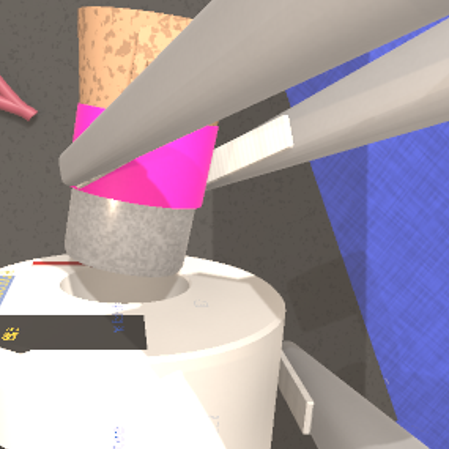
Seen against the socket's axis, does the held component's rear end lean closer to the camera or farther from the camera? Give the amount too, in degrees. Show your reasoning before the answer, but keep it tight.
If it were straight, the held component would be seen about 74° from end-on
It's seen about 77° from end-on
Its rear end leans 77 - 74 = 3° farther from the camera, so its tip points closer to the camera
Final answer: farther, 3°
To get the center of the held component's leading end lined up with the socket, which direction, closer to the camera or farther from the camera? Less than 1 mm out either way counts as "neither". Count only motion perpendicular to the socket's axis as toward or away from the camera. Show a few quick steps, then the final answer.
Tip at (122, 259), socket at (124, 281)
Gap along the axis ≈ 2.5 mm
Pushed straight in, it lands at (122, 269)
Its miss has a component of 11.9 px farther from the camera
Scale that way ≈ 1.25 px/mm
Offset = 11.9 / 1.25 = 9.5 mm
Final answer: closer
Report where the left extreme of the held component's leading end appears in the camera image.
(66, 250)
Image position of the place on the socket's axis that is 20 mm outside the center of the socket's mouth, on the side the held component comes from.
(124, 193)
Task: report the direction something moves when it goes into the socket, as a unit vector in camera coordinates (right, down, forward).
[0.01, 0.92, 0.39]
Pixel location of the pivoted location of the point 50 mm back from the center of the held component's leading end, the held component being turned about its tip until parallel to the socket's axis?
(123, 29)
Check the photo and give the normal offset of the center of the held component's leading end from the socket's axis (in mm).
9.6 mm
